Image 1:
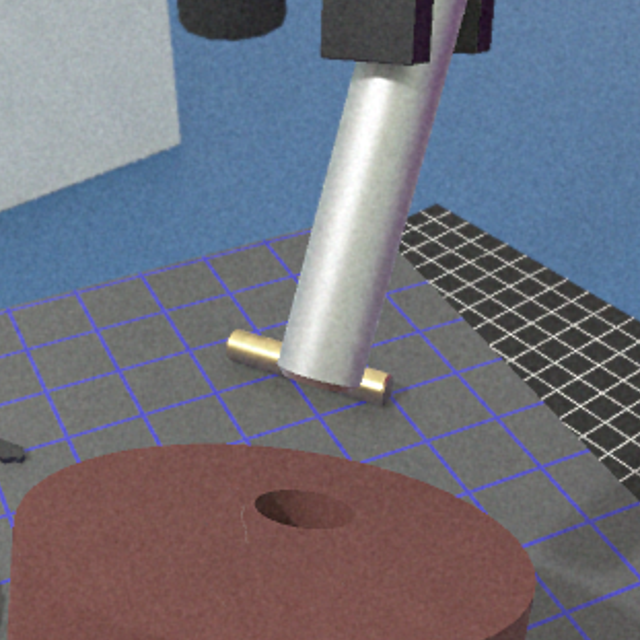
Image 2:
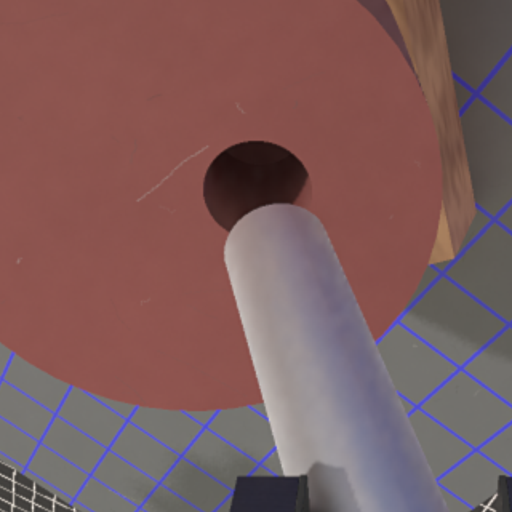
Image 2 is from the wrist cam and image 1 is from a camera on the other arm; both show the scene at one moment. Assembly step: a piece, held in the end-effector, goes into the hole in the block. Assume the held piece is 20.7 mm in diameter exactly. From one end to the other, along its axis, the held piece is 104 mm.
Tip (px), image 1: (316,382)
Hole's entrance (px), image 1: (304,508)
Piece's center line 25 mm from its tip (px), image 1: (344,280)
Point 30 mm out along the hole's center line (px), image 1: (320,390)
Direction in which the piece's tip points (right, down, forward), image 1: [-0.25, 0.95, 0.18]
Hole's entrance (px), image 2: (258,192)
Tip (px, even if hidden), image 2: (275,245)
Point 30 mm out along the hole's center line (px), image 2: (257,258)
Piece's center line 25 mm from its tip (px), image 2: (301,318)
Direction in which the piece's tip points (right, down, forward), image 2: [-0.27, -0.64, 0.72]
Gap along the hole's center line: 30.6 mm
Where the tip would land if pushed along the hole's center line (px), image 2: (273,178)
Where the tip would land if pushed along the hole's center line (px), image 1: (301,501)
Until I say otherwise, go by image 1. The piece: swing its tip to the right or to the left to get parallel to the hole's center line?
Right
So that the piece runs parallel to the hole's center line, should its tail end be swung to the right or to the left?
Left
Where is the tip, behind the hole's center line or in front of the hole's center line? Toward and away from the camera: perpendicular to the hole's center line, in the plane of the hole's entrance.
Behind
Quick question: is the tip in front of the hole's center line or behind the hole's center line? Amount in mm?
4.8 mm behind
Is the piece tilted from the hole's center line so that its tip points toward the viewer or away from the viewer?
Toward
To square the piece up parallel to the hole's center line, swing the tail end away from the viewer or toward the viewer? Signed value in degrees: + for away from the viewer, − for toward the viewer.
-7
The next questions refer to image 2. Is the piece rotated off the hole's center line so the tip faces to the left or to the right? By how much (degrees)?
10° left
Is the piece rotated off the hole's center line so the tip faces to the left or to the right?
Left
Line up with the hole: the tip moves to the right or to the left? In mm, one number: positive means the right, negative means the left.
-3.5
